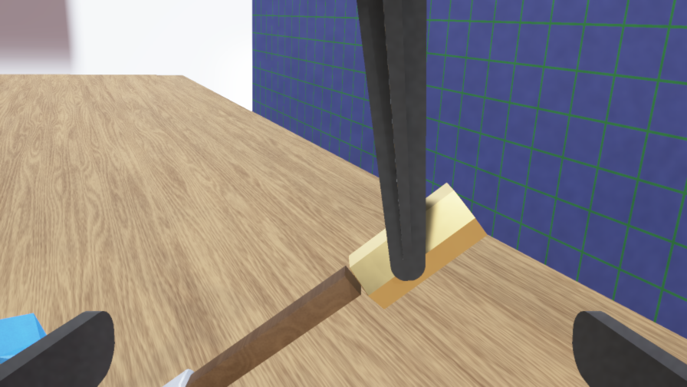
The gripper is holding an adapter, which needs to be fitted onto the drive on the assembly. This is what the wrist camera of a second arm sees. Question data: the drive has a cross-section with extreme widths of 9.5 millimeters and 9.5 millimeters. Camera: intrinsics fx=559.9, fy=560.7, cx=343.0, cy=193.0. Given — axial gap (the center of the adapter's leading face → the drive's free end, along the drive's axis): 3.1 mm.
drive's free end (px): x=353, y=280
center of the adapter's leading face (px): x=365, y=282
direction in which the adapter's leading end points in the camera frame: [-0.79, 0.60, 0.13]
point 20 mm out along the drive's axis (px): x=397, y=248
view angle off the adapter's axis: 79°
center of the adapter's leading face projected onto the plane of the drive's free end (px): x=358, y=287

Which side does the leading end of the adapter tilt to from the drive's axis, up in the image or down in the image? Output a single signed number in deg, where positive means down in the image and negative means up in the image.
2

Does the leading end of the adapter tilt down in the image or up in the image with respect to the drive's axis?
down

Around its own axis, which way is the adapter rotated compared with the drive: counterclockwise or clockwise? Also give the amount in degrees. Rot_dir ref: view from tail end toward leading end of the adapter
0°

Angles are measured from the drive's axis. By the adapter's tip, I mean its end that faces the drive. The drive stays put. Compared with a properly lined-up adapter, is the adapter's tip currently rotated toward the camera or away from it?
The tip is rotated 4° toward the camera.

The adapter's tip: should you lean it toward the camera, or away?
away
